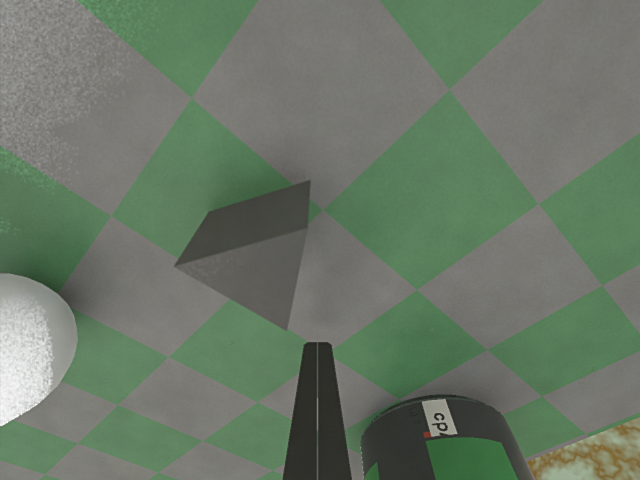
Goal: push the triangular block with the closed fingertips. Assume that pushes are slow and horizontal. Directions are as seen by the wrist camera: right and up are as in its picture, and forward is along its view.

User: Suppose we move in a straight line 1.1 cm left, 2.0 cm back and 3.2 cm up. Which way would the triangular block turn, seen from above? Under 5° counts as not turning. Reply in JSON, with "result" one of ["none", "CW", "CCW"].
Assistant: {"result": "none"}
